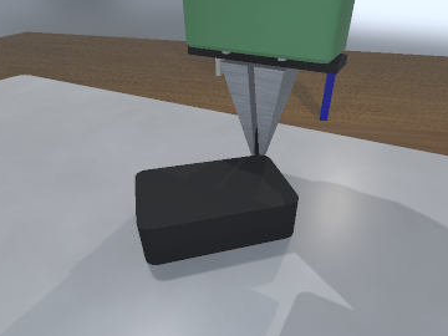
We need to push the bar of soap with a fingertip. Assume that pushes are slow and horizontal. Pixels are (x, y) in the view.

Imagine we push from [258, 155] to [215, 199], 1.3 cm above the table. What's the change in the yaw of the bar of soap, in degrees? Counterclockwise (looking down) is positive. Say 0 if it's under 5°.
-23
